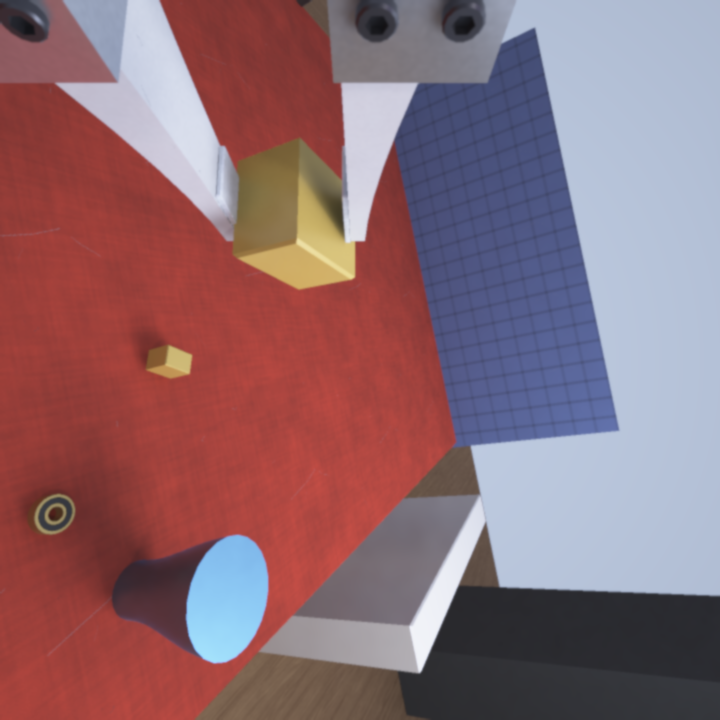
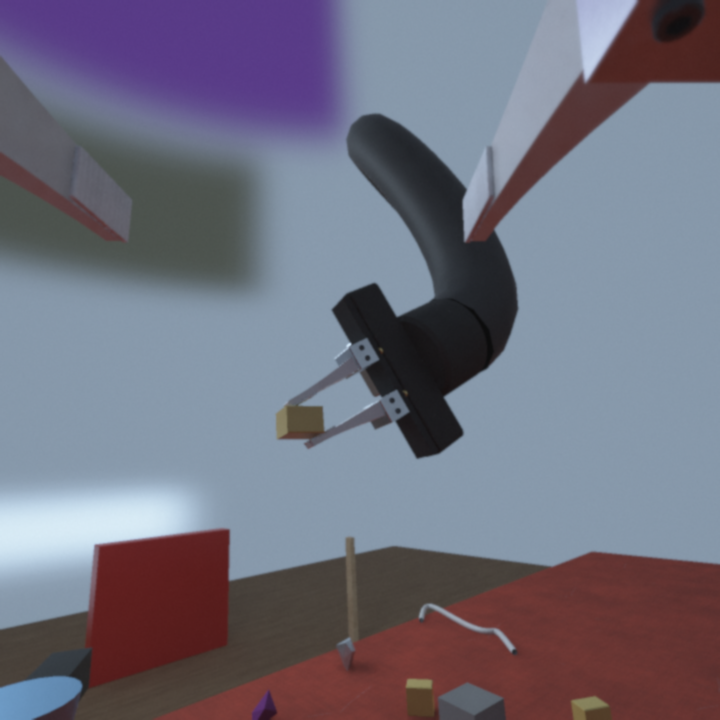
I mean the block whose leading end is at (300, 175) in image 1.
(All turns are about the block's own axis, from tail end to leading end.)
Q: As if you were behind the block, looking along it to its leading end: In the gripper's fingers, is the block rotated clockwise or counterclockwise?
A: counterclockwise

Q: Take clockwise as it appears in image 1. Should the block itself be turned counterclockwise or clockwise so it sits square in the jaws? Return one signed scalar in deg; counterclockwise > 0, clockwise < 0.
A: -27.8
